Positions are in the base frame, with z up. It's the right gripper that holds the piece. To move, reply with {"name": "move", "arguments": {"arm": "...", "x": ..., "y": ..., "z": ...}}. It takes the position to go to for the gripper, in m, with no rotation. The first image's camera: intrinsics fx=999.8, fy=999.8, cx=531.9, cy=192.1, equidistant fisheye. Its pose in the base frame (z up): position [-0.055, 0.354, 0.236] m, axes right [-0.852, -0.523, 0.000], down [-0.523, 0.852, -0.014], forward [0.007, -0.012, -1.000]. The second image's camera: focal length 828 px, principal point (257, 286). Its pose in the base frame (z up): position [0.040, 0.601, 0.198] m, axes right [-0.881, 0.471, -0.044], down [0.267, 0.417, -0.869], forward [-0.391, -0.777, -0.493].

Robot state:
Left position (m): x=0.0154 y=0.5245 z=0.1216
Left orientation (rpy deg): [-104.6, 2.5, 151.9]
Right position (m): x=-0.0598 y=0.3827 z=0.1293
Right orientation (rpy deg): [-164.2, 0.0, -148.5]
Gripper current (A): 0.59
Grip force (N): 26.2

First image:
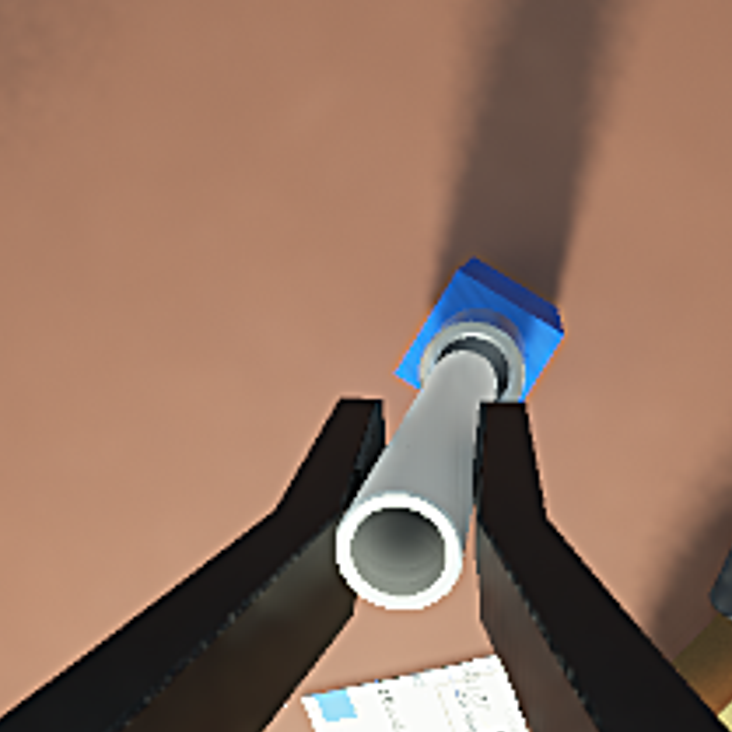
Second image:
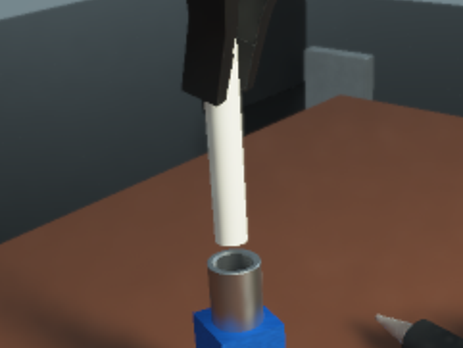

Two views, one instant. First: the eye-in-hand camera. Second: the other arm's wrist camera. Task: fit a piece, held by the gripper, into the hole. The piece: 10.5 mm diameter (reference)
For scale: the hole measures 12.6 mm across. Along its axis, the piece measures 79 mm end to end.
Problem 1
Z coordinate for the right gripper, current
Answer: 0.1293
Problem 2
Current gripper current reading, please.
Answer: 0.59 A
